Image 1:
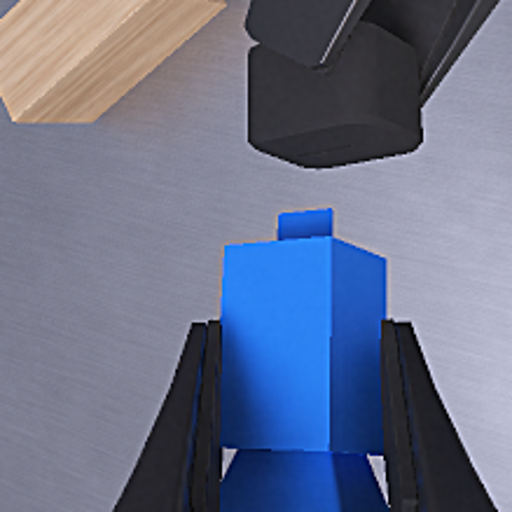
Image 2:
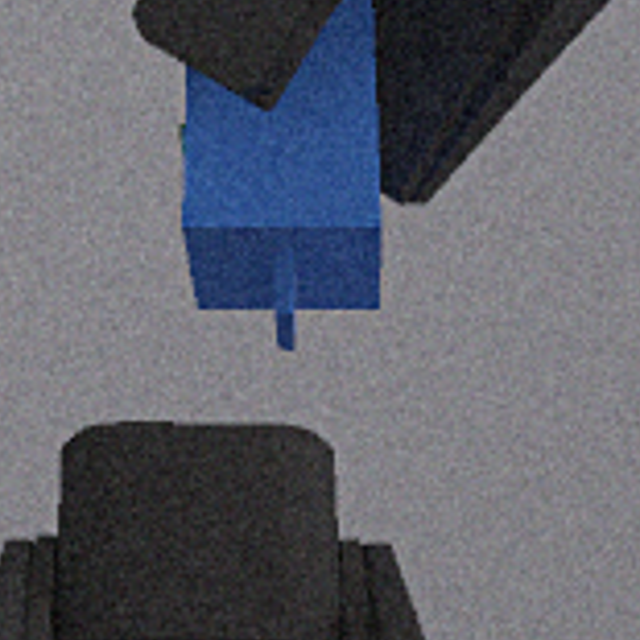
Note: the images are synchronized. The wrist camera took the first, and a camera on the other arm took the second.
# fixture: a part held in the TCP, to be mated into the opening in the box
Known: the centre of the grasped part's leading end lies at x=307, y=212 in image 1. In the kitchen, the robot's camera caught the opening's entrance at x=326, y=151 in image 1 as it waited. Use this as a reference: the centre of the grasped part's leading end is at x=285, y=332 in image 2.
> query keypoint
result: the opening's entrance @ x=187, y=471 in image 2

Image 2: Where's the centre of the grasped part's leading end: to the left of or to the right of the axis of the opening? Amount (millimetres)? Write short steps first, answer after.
Tip at x=285, y=332, opening at x=187, y=471
Gap along the axis ≈ 11.4 mm
Pushed straight in, it lands at x=289, y=466
Its miss has a component of 102.6 px to the right
Scale that way ≈ 12.04 px/mm
Offset = 102.6 / 12.04 = 8.5 mm
So: Right, 8.5 mm
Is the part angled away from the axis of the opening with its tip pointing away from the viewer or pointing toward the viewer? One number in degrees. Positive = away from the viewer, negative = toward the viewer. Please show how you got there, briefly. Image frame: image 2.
Tip at x=285, y=332
20 mm back along its center line: x=283, y=127
If it were straight, that would be at x=278, y=123
The difference has a component of 3.2 px away from the viewer
At about 4.84 px/mm, that's 3.2 / 4.84 = 0.7 mm
Its rear end leans asin(0.7 / 20) = 2° that way, so its tip points toward the viewer
So: -2
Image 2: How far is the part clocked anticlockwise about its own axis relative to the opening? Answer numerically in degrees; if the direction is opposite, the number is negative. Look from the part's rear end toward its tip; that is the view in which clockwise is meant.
-4
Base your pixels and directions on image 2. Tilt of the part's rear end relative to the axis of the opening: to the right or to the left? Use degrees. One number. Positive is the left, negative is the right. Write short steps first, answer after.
Tip at x=285, y=332
20 mm back along its center line: x=283, y=127
If it were straight, that would be at x=278, y=123
The difference has a component of 5.6 px to the right
At about 10.83 px/mm, that's 5.6 / 10.83 = 0.5 mm
Its rear end leans asin(0.5 / 20) = 1° that way, so its tip points to the left
So: -1
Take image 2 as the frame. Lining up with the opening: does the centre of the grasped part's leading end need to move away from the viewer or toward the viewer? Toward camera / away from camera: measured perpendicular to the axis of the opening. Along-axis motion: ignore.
Away
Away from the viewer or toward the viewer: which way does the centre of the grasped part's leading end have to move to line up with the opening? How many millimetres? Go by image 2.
Away, 1.5 mm
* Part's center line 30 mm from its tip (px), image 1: x=302, y=436
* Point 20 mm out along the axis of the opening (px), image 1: x=330, y=281
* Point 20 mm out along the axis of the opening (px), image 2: x=186, y=246
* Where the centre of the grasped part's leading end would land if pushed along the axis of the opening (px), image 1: x=305, y=137
